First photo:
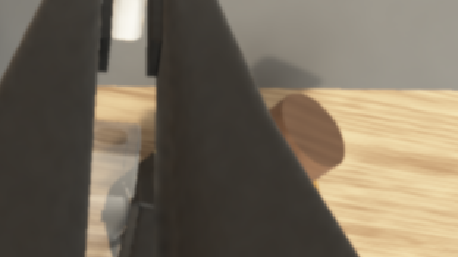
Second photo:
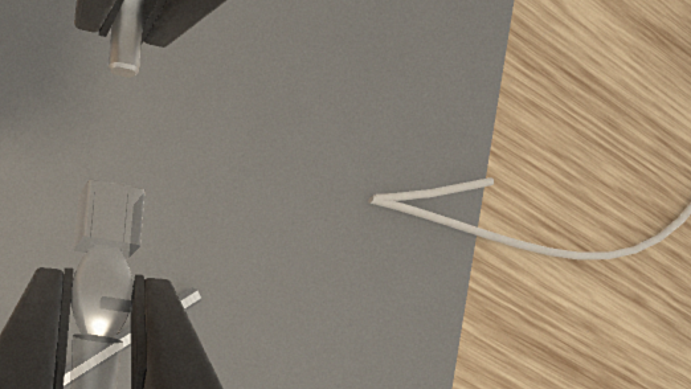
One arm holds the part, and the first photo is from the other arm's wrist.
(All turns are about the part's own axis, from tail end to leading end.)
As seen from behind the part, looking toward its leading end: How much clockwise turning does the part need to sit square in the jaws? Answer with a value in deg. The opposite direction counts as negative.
-10.4
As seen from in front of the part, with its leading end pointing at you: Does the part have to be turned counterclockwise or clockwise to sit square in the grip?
Clockwise
